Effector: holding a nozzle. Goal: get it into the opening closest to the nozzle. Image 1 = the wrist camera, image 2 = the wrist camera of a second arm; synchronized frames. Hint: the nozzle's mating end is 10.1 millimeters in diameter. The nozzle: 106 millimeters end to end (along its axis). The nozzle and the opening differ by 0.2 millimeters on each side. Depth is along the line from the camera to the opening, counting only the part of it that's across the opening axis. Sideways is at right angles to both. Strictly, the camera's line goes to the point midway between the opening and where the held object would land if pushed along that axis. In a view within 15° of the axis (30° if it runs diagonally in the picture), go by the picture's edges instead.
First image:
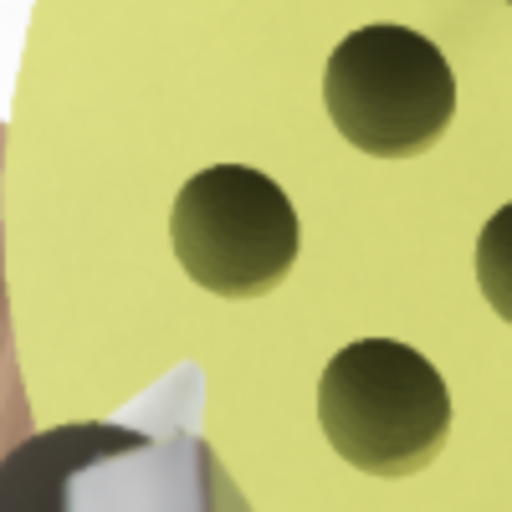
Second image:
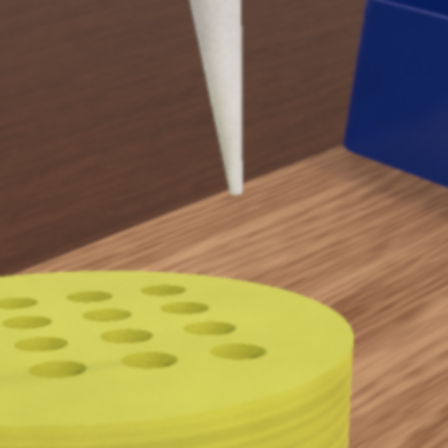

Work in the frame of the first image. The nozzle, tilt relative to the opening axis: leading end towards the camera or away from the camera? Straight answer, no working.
Away

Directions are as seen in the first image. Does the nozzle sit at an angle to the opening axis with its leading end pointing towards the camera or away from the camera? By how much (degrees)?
Away, 10°

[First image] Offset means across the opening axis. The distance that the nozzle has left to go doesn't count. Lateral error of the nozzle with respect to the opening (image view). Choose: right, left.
Right
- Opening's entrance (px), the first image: (234, 231)
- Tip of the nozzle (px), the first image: (189, 377)
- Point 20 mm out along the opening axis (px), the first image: (196, 324)
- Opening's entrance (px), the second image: (238, 351)
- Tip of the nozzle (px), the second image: (236, 193)
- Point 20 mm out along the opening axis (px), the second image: (239, 244)
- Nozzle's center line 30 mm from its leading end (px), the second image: (217, 16)
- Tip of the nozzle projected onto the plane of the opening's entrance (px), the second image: (234, 350)
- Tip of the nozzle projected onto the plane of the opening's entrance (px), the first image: (244, 233)

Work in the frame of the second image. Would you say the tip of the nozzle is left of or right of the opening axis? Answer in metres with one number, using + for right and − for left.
-0.0007

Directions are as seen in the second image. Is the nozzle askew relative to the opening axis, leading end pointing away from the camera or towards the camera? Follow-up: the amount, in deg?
Away, 8°

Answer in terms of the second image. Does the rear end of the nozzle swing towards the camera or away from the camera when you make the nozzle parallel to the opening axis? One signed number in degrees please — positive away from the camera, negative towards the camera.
8

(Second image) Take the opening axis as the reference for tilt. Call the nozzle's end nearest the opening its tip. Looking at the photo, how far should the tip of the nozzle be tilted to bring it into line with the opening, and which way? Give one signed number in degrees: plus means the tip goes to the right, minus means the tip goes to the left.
-7°

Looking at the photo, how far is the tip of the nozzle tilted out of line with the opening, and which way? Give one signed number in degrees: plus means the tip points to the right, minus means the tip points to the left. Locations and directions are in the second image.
7°
